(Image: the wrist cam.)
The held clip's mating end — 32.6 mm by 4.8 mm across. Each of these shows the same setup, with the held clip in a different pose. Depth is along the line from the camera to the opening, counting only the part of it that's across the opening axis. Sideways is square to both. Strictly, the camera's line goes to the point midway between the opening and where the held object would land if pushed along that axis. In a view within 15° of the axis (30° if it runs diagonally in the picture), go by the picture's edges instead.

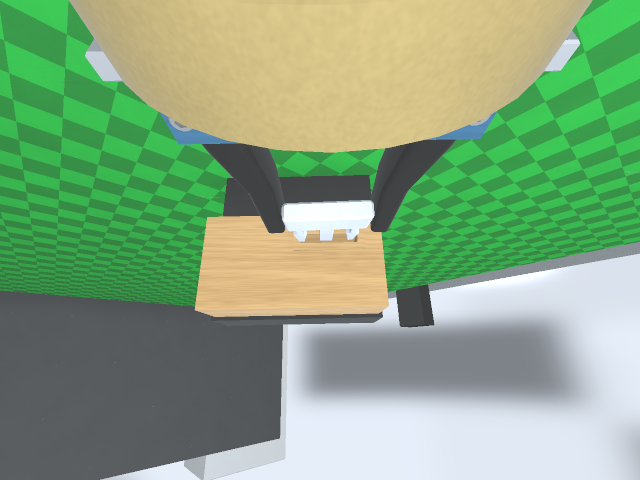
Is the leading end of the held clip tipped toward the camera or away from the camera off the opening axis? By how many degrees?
away, 9 degrees

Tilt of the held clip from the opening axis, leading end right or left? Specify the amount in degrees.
left, 1 degree
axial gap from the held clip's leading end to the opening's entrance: 10.8 mm

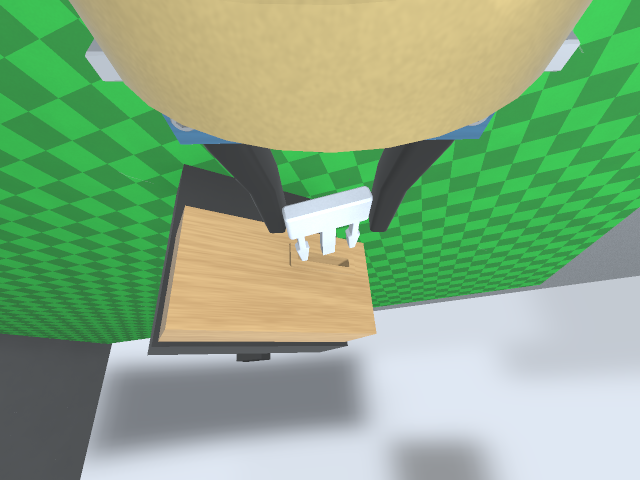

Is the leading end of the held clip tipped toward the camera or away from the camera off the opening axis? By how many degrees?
away, 26 degrees

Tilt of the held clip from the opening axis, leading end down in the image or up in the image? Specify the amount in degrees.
down, 19 degrees
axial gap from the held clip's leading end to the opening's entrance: 7.9 mm

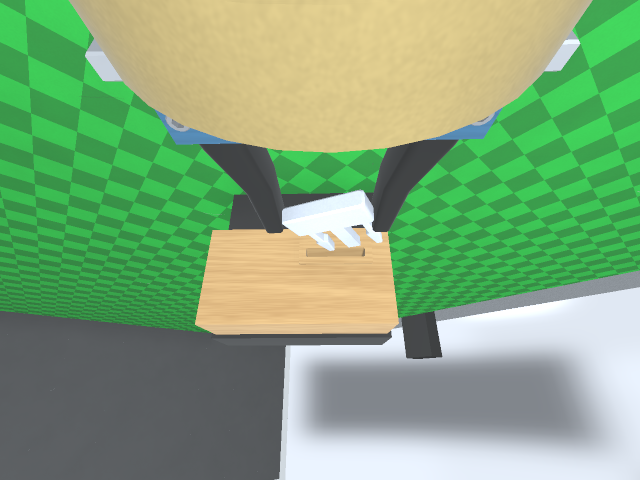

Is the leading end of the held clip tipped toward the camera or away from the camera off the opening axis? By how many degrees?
away, 10 degrees

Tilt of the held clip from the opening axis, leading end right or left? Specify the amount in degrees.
right, 22 degrees
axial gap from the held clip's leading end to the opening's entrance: 12.1 mm

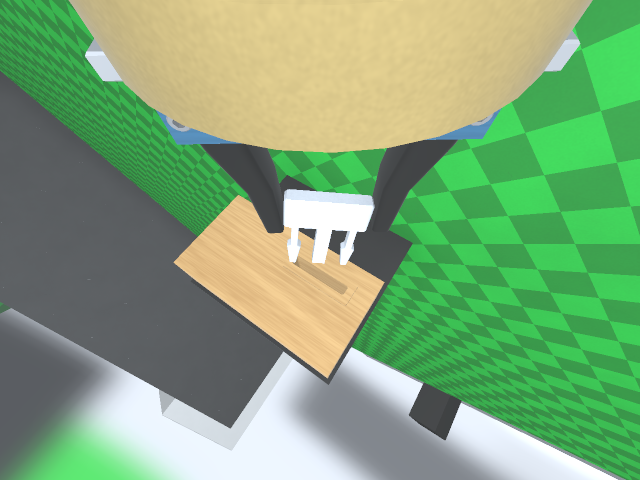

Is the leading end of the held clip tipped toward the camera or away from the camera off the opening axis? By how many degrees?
toward, 10 degrees

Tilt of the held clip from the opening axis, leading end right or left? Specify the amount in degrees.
left, 8 degrees
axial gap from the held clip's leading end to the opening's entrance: 9.3 mm

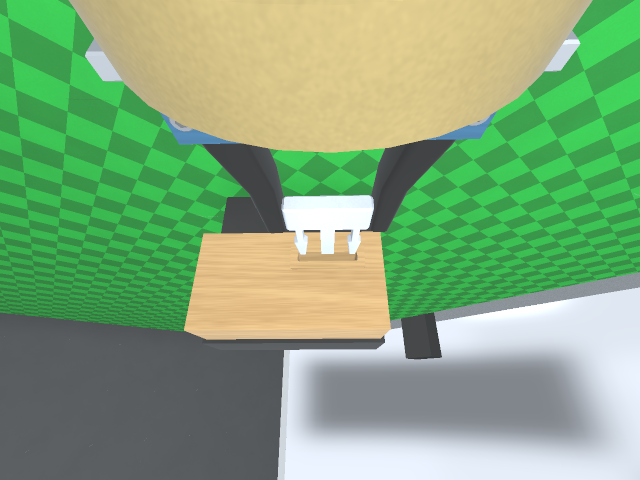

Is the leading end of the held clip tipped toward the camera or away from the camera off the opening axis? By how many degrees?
0 degrees

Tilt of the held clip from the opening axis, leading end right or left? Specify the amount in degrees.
0 degrees
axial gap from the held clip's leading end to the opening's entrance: 8.4 mm

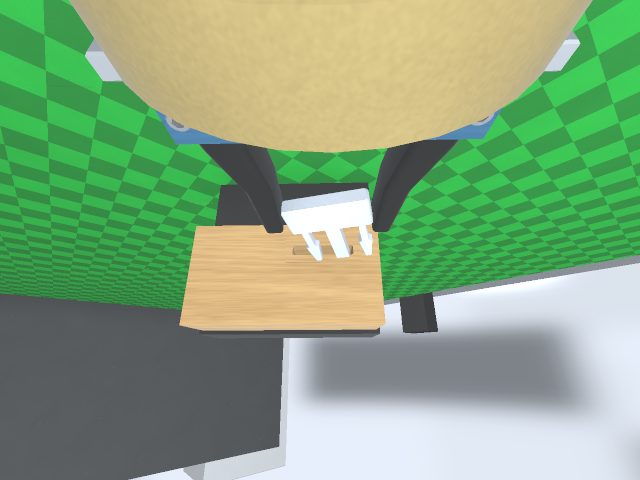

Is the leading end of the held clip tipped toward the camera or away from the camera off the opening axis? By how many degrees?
toward, 9 degrees

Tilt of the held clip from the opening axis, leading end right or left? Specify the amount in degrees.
right, 14 degrees
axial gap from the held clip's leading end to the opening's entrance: 5.9 mm
